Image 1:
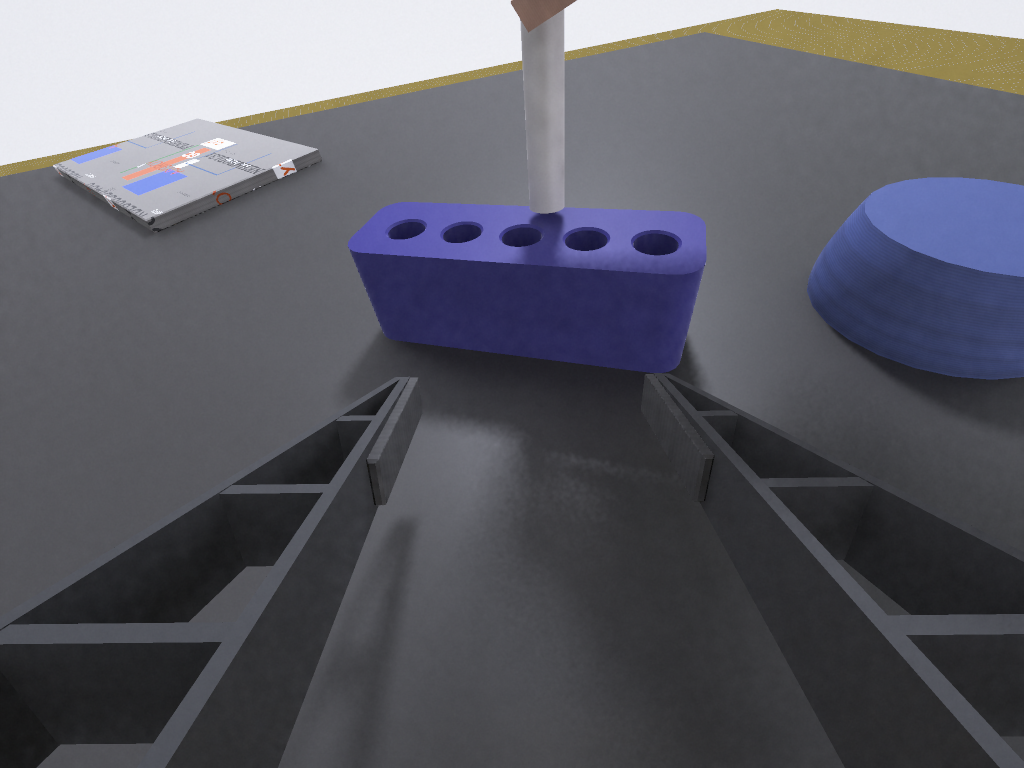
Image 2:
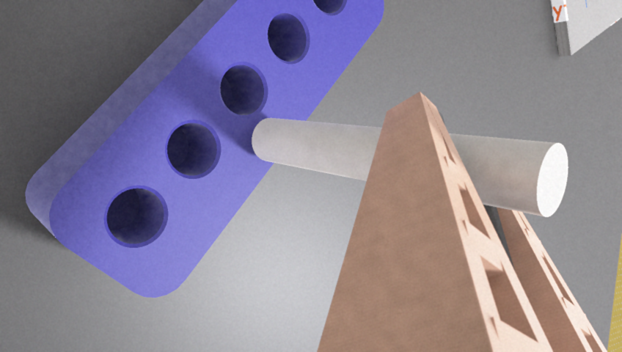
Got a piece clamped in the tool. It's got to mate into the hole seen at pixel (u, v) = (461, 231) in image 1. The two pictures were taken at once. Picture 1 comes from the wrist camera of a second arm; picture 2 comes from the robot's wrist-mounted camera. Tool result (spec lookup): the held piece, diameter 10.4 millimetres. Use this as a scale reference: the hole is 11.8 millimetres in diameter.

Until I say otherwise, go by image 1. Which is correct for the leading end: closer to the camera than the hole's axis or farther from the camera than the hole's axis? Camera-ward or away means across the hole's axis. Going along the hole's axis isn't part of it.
Farther
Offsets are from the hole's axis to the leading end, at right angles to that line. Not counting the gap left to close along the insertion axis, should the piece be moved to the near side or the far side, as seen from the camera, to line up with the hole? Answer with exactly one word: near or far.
near
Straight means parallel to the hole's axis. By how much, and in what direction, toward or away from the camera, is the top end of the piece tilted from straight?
6° away from the camera
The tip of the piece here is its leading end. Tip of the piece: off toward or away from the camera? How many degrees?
Toward, 6°
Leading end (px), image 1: (547, 207)
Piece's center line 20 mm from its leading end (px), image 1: (545, 131)
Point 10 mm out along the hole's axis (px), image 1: (455, 199)
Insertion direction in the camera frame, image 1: [0.10, 0.68, 0.73]
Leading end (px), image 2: (269, 139)
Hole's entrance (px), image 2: (289, 37)
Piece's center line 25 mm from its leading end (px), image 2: (345, 150)
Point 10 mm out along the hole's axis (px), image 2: (313, 30)
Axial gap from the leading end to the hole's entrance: 3.0 mm
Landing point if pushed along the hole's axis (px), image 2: (263, 139)
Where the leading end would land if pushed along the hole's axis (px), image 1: (547, 216)
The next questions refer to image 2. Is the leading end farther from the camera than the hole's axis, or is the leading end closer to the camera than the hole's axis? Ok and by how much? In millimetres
11.3 mm closer
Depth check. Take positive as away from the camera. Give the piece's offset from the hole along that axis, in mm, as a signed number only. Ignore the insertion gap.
-11.3
